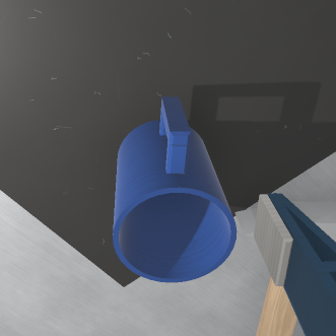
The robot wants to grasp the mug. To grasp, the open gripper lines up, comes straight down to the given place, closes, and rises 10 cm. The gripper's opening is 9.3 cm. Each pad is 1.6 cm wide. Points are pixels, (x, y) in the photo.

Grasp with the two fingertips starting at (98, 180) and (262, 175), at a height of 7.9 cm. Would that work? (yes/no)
no
